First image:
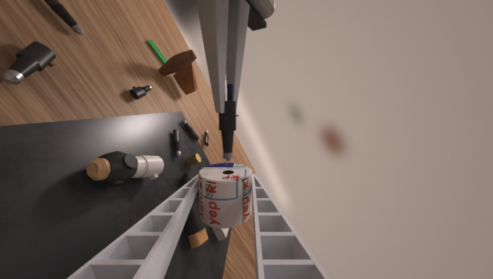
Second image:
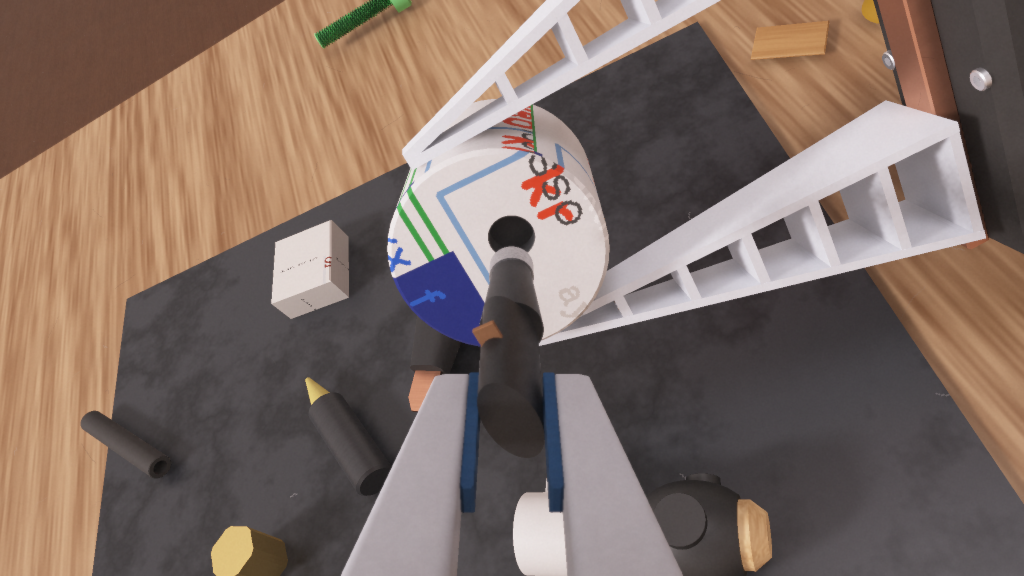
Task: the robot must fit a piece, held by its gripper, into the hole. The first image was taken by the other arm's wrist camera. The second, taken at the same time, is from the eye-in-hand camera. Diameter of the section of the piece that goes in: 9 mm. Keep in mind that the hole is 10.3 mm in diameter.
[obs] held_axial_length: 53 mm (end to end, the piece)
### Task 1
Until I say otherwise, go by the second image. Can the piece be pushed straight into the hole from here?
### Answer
Yes. It's lined up and straight, so slide it straight in.

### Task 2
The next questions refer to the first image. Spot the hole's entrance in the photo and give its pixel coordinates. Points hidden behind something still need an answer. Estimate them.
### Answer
(228, 172)

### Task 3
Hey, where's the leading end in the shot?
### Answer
(228, 160)

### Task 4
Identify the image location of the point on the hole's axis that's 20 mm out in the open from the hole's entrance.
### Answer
(227, 151)

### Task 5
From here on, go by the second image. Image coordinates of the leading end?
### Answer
(511, 259)

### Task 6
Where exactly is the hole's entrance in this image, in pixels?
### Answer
(511, 237)

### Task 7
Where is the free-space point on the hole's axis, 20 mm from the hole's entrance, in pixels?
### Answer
(511, 279)

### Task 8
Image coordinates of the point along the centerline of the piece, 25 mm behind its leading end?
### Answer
(511, 321)

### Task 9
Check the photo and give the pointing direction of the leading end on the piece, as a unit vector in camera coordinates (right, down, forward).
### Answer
[0.00, -0.48, 0.88]

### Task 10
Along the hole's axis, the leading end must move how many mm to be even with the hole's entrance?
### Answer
11.1 mm

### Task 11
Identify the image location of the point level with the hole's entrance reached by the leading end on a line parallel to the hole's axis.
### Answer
(511, 237)

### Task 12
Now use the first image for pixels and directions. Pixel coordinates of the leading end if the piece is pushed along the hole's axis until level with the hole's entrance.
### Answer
(228, 172)
